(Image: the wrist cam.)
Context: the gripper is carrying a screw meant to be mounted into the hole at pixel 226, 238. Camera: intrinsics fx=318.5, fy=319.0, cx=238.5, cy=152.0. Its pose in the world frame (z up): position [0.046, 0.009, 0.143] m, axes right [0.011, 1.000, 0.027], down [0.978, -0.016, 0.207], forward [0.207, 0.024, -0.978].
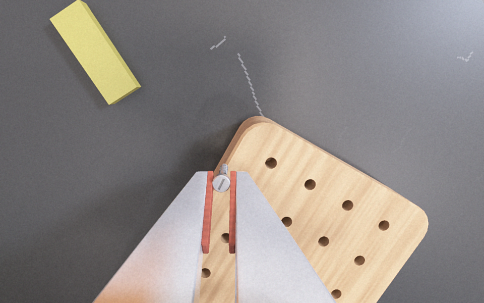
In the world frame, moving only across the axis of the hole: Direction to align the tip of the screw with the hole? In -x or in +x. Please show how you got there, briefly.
Move right ≈ 1.9 mm, along [0.06, 1.00, 0.00]
Move away from the camera ≈ 29.0 mm, along [1.00, -0.06, 0.00]
x: 1.9 × 0.06 + 29.0 × 1.0 = 29.1 mm
Answer: +x
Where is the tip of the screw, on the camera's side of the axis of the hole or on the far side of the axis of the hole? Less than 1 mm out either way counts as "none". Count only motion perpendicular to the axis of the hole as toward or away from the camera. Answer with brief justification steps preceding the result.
Tip at (224, 167), hole at (226, 238)
Gap along the axis ≈ 0.2 mm
Pushed straight in, it lands at (224, 167)
Its miss has a component of 70.7 px towards the camera
Scale that way ≈ 2.44 px/mm
Offset = 70.7 / 2.44 = 29.0 mm
Answer: Camera's side
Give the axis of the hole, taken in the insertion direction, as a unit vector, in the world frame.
[0.00, 0.00, -1.00]
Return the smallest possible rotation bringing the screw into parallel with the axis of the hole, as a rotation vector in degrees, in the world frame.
[-2, 0, 0]
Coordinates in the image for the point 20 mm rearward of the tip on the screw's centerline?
(221, 183)
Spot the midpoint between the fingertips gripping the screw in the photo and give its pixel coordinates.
(222, 175)
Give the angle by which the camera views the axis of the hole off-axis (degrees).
27°
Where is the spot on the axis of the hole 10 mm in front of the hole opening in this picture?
(225, 250)
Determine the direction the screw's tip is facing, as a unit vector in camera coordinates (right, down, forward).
[0.00, -0.20, 0.98]
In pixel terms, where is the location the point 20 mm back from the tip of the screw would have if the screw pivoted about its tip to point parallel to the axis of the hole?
(223, 183)
